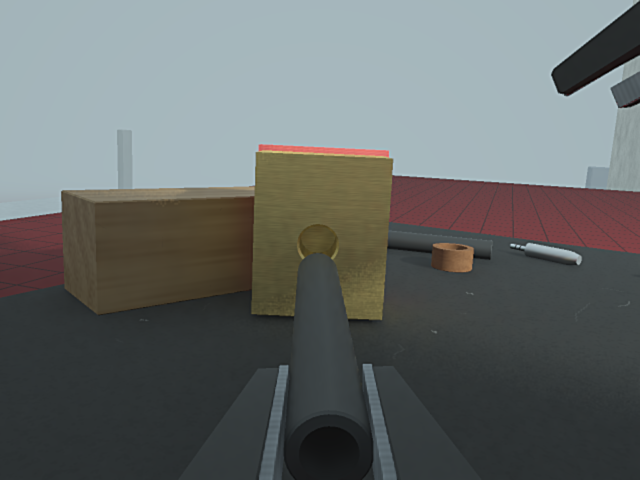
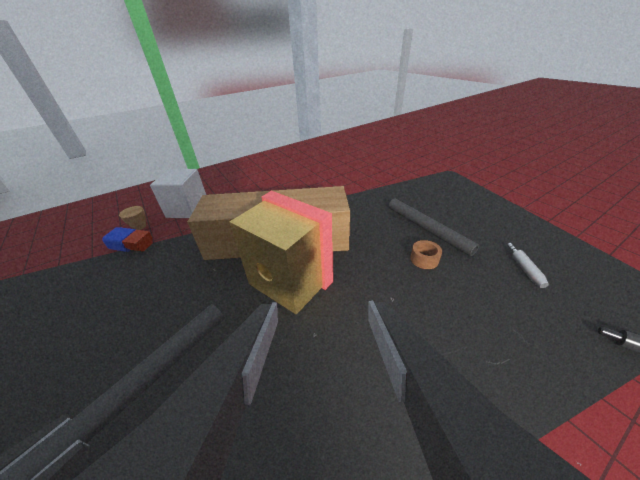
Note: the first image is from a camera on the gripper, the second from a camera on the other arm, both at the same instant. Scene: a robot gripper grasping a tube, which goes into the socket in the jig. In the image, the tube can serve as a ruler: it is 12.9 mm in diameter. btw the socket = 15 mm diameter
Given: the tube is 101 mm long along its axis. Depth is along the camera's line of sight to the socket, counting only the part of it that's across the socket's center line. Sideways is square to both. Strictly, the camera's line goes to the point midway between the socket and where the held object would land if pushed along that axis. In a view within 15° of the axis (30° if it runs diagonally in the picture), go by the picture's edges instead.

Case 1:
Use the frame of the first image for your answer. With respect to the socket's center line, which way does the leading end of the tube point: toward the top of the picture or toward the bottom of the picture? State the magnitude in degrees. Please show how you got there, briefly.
Leading end at [317, 272]
50 mm back along its center line: [321, 326]
If it were straight, that would be at [317, 323]
The difference has a component of 2.4 px toward the bottom of the picture
At about 4.09 px/mm, that's 2.4 / 4.09 = 0.6 mm
Its tail end leans asin(0.6 / 50) = 1° that way, so its leading end points toward the top of the picture
Answer: Up, 1°
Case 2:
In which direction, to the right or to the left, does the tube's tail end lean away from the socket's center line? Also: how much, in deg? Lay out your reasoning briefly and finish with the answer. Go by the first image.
Leading end at [317, 272]
50 mm back along its center line: [321, 326]
If it were straight, that would be at [317, 323]
The difference has a component of 3.6 px to the right
At about 4.28 px/mm, that's 3.6 / 4.28 = 0.8 mm
Its tail end leans asin(0.8 / 50) = 1° that way, so its leading end points to the left
Answer: Right, 1°
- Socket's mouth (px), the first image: [318, 244]
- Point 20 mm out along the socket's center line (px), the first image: [318, 255]
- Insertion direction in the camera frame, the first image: [0.00, -0.18, 0.98]
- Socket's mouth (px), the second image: [263, 272]
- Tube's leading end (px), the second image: [217, 311]
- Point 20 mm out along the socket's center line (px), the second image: [242, 289]
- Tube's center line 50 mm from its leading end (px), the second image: [141, 377]
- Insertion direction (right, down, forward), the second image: [0.60, -0.53, 0.60]
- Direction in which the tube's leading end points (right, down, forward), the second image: [0.58, -0.54, 0.60]
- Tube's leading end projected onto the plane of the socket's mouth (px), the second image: [264, 273]
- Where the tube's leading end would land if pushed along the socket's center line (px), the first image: [317, 247]
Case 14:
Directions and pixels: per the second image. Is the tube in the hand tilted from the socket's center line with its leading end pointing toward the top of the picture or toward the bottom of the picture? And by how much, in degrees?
Up, 1°
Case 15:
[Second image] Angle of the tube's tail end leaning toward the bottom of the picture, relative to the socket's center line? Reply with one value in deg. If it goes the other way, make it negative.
1
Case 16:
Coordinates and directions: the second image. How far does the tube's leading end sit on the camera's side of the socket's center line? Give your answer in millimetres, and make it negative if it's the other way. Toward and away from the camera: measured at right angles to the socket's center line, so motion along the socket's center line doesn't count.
-0.9
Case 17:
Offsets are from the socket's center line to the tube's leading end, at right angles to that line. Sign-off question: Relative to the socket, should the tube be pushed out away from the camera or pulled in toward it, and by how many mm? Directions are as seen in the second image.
In toward the camera, 0.9 mm
